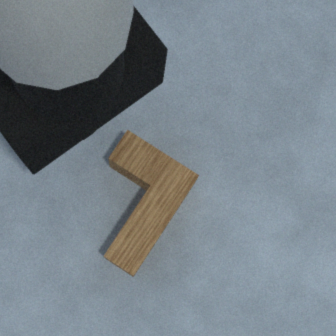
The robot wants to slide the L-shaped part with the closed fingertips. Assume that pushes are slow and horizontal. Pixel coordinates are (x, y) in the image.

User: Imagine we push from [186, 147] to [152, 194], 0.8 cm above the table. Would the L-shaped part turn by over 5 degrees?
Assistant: No
